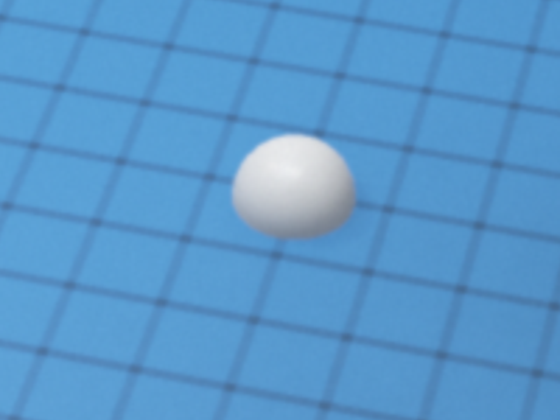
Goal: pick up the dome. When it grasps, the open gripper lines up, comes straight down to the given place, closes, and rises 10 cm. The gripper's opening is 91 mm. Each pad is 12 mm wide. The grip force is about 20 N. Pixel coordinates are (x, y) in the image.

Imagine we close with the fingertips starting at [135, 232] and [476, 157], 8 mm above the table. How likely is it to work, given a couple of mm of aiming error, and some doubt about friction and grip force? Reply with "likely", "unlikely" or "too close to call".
too close to call
